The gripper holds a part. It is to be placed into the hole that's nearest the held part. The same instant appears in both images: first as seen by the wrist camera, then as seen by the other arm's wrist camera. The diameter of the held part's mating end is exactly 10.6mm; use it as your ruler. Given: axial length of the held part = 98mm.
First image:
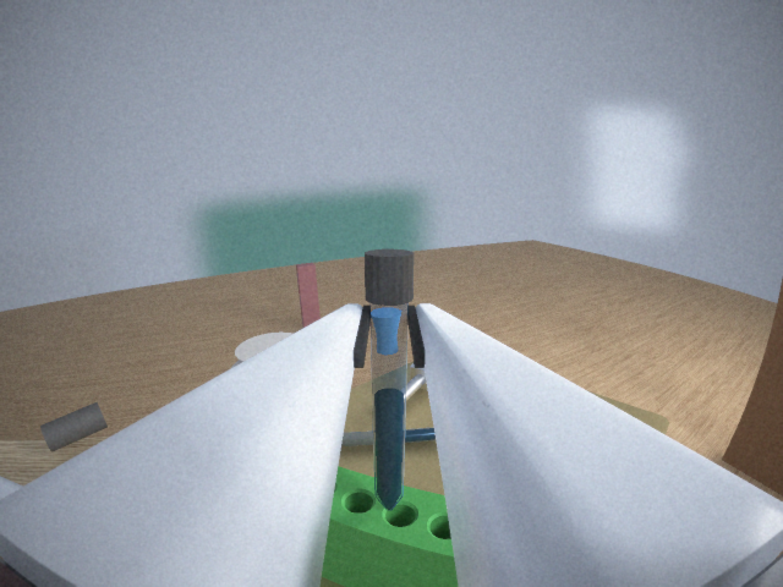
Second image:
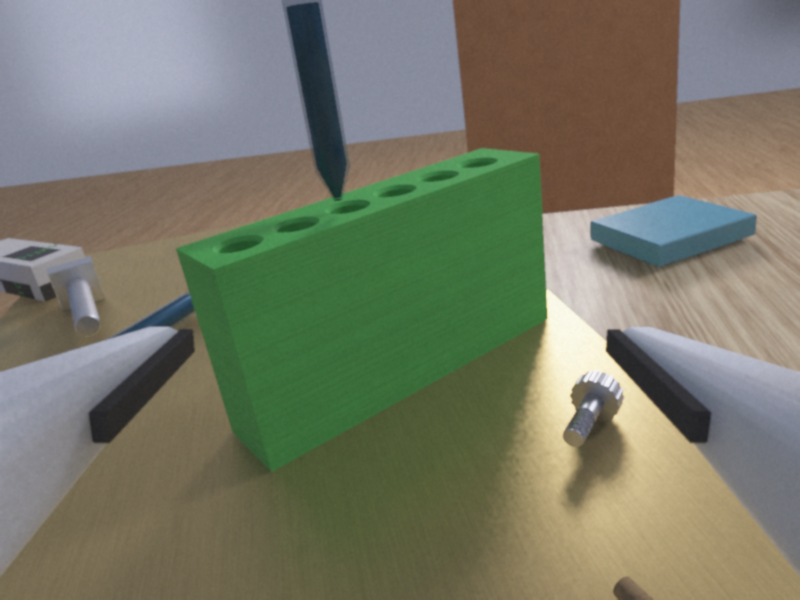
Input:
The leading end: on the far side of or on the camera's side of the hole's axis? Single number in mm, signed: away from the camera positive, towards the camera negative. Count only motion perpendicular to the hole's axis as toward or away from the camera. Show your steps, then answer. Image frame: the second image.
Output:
The second image: leading end at (338, 200), hole at (347, 206)
The first image: leading end at (389, 508), hole at (400, 513)
Let g be the gap along the axis, d the offset away from the second image's camera, and s the offset to the right in the second image
s ≈ -2.5 mm
In the second image it looks 2.4 mm out along the axis: 0.97 g + 0.26 d = 2.4
In the first image it looks -4.3 mm across the axis (right is positive): 0.8 d + 0.6 s = -4.3
Solving: g = 3.4 mm, d = -3.5 mm
=> -3.5

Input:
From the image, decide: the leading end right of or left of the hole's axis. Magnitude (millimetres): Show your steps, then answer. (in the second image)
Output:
Leading end at (338, 200), hole at (347, 206)
Gap along the axis ≈ 3.5 mm
Pushed straight in, it lands at (340, 211)
Its miss has a component of 8.2 px left
Scale that way ≈ 3.27 px/mm
Offset = 8.2 / 3.27 = 2.5 mm
=> left, 2.5 mm

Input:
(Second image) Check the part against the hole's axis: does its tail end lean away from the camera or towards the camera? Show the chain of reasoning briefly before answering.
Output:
If it were straight, the part would be seen about 76° from end-on
It's seen about 78° from end-on
Its tail end leans 78 - 76 = 2° away from the camera, so its leading end points towards the camera
=> away
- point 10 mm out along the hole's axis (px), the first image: (399, 498)
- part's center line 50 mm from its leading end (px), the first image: (389, 406)
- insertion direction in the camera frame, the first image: [0.04, 0.96, 0.28]
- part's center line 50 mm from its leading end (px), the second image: (305, 20)
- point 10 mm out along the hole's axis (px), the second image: (341, 174)
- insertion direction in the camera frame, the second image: [0.14, 0.90, 0.41]
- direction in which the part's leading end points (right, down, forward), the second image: [0.14, 0.92, 0.37]
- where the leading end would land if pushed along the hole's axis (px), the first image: (389, 514)
